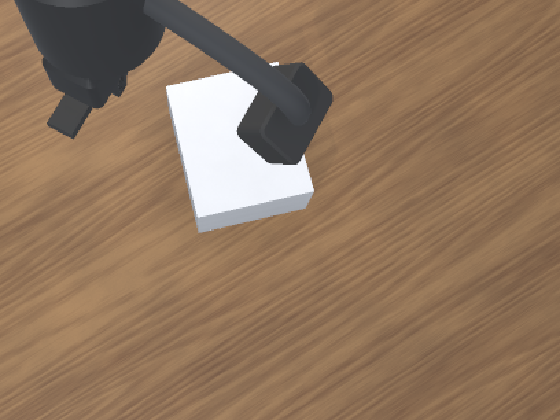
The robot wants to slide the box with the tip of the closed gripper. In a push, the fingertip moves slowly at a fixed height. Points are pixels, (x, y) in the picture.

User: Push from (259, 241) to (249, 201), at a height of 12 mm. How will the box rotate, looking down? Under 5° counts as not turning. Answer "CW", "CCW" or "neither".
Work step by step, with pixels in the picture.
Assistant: In the picture, it goes mostly up.
The center of mass is at (237, 149).
The push's line passes through the center of mass.
Pushing up, through the center of mass, slides it with almost no turn.
Answer: neither
